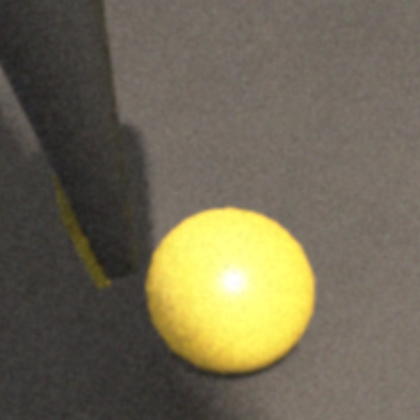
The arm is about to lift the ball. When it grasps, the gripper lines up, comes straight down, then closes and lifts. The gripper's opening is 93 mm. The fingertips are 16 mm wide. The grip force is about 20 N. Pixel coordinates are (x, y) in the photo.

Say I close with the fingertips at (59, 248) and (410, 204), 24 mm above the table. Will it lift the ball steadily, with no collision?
No.
